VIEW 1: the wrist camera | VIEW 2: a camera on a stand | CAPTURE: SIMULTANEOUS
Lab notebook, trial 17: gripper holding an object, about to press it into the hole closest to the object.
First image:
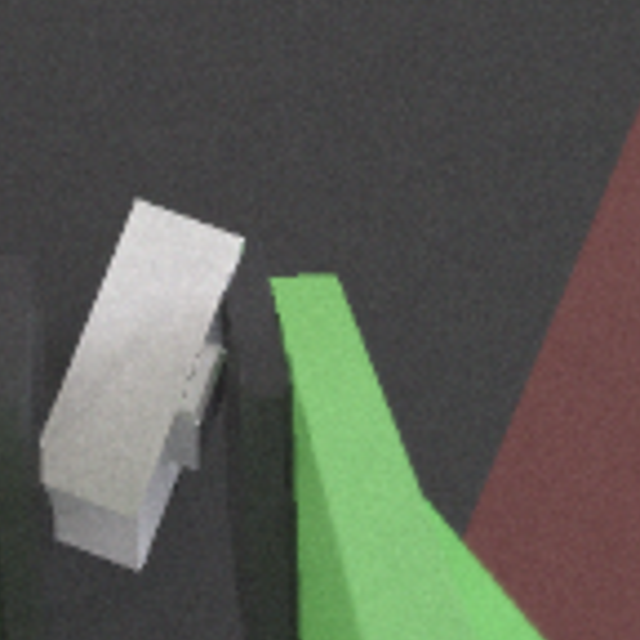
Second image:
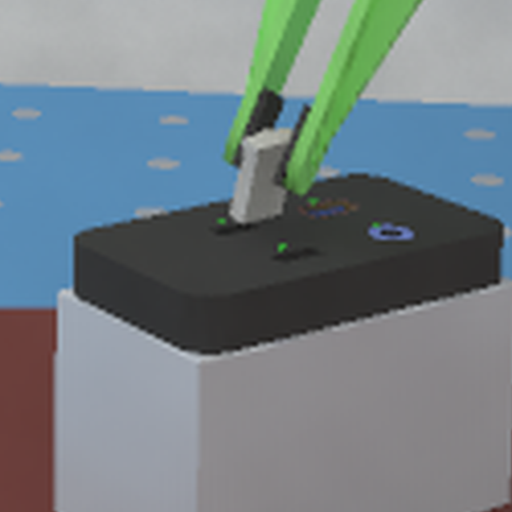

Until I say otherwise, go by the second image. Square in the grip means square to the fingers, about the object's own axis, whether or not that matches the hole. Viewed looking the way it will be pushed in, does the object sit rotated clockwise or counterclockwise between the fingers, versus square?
clockwise

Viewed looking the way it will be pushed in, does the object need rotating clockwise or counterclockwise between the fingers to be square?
counterclockwise

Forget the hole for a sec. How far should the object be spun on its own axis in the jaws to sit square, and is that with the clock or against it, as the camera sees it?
24.1 degrees against the clock

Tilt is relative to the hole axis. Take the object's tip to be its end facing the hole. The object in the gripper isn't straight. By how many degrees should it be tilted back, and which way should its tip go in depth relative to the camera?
14.1°, tip toward the camera

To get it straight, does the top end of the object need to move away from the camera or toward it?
Away

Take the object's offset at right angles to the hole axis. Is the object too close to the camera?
No.

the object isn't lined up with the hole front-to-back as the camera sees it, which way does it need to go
forward, toward the camera

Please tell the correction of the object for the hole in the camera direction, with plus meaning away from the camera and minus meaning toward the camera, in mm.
-2.9 mm

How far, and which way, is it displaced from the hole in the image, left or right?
4.7 mm right

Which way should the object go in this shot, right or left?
It should go left.

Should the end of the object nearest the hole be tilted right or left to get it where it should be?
right

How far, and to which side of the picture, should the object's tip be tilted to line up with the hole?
9.5° to the right

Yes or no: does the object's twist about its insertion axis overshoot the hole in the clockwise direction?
No

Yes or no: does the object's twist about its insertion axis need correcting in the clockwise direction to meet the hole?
Yes

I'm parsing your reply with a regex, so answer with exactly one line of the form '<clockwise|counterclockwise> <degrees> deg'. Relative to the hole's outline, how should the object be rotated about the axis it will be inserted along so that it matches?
clockwise 2.1 deg
